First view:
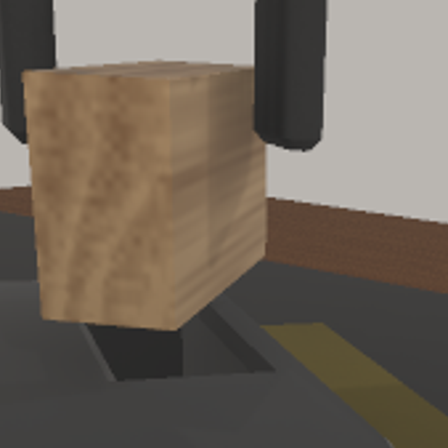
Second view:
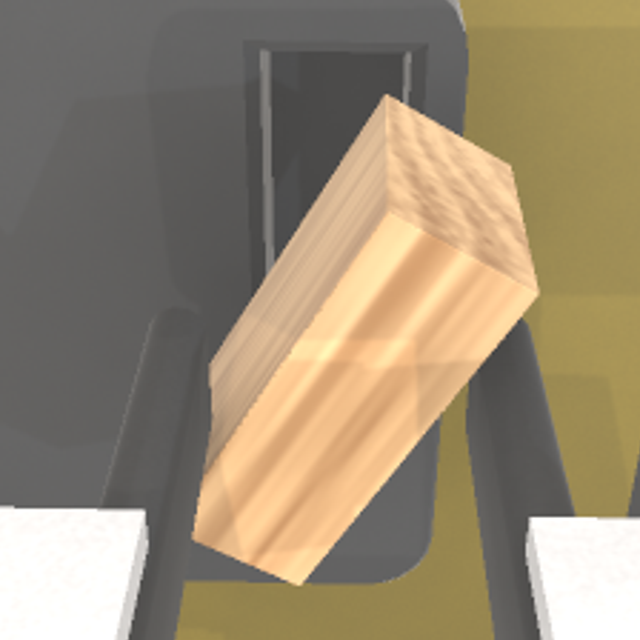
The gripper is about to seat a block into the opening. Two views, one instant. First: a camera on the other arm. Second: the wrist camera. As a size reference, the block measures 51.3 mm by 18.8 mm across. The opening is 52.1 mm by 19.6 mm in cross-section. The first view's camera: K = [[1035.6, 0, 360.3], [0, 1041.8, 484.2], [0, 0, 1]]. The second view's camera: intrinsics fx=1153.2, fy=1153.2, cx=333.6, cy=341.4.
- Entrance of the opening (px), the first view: [155, 325]
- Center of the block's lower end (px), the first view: [169, 283]
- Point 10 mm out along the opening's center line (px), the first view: [154, 263]
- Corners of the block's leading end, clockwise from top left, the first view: [42, 319], [164, 247], [265, 255], [175, 331]
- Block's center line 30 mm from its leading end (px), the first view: [163, 77]
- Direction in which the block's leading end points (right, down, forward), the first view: [-0.05, 0.91, 0.40]
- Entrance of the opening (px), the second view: [333, 237]
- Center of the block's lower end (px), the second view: [344, 279]
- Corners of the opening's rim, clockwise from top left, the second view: [259, 55], [411, 58], [395, 389], [267, 386]
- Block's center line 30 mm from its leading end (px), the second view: [338, 414]
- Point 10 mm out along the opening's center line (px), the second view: [331, 272]
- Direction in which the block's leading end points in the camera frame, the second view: [0.03, -0.56, 0.83]
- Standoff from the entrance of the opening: 7 mm
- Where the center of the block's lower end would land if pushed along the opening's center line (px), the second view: [345, 253]
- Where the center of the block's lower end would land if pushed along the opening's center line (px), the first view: [170, 329]
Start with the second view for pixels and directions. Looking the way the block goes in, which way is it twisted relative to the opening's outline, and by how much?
Clockwise, 30°
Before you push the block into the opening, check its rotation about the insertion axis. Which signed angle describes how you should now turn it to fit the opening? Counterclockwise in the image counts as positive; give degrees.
+30°
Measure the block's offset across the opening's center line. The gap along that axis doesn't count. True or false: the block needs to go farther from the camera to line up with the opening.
False
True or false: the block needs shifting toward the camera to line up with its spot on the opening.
True
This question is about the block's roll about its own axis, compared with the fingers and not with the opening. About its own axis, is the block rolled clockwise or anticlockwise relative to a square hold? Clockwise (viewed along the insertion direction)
Clockwise
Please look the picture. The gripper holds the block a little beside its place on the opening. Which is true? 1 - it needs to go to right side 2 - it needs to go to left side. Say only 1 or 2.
2
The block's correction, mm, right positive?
-2 mm
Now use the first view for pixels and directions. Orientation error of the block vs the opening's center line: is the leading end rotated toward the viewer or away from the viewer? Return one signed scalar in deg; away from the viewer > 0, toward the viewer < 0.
1
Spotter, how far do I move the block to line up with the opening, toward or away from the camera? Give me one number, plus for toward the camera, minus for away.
-2 mm
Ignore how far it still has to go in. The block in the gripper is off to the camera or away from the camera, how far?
To the camera, 2 mm.
